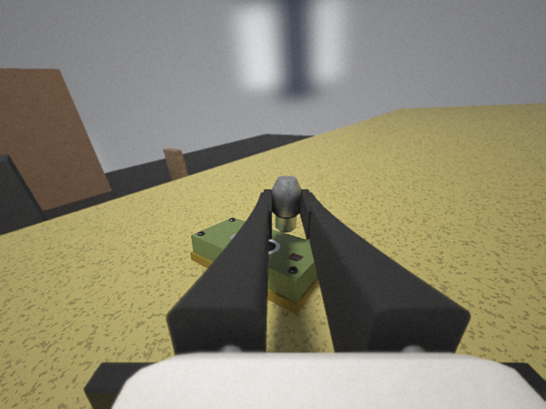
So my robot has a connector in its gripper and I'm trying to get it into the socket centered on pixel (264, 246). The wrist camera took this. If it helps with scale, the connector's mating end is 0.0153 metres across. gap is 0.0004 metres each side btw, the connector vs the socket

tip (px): (285, 228)
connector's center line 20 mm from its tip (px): (286, 203)
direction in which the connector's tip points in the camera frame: [0.00, 0.93, 0.38]
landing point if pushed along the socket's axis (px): (285, 240)
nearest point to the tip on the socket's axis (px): (264, 234)

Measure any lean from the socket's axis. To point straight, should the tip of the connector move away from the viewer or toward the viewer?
toward

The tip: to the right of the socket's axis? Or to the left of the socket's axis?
right

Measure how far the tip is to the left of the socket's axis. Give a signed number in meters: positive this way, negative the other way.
-0.015

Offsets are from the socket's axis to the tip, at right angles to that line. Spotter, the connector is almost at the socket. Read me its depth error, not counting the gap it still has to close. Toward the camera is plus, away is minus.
-9 mm
